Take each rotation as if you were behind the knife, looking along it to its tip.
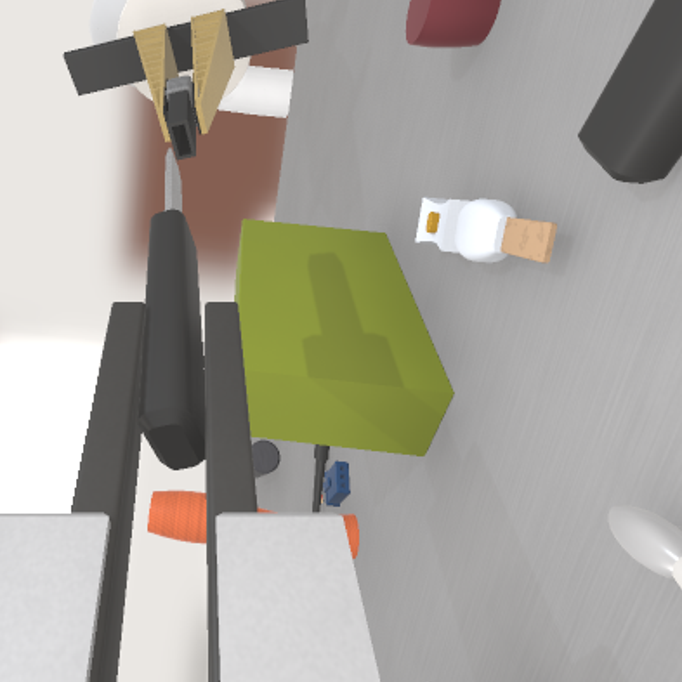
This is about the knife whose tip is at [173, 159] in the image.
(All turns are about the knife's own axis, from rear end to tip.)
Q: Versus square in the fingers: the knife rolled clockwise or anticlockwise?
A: anticlockwise
